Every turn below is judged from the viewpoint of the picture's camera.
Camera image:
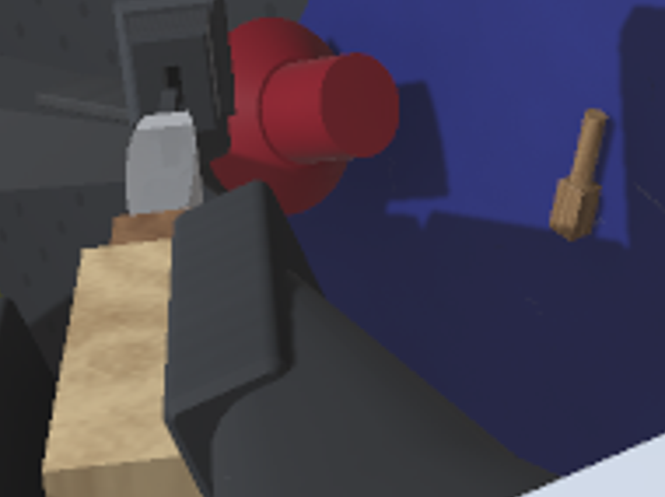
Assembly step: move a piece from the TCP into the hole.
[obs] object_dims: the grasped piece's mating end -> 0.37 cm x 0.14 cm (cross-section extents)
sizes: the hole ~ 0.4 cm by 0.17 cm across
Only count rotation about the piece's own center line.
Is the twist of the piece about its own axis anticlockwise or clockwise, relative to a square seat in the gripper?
clockwise

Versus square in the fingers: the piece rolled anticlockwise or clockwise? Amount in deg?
19 degrees clockwise
